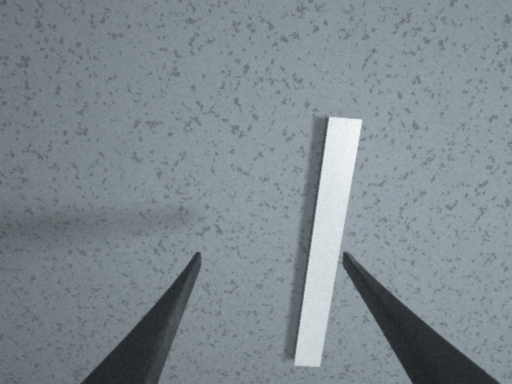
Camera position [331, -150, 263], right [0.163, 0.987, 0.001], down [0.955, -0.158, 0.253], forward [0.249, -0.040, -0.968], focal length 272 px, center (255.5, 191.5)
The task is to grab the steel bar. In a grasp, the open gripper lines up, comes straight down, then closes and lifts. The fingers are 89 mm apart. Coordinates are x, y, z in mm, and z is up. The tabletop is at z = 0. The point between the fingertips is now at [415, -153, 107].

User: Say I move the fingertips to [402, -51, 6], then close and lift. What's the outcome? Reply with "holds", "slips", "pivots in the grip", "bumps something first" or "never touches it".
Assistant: bumps something first

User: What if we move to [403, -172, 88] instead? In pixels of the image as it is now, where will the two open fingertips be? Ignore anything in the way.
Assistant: [176, 232] and [304, 232]

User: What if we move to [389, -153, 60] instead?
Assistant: [206, 198] and [320, 198]

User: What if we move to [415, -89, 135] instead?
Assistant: [311, 266] and [482, 265]

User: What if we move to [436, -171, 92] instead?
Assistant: [187, 277] and [313, 277]

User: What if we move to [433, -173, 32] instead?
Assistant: [199, 239] and [297, 238]

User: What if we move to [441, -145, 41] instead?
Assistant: [231, 246] and [331, 246]

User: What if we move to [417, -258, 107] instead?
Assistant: [43, 285] and [180, 284]

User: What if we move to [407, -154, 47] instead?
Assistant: [212, 215] and [318, 215]
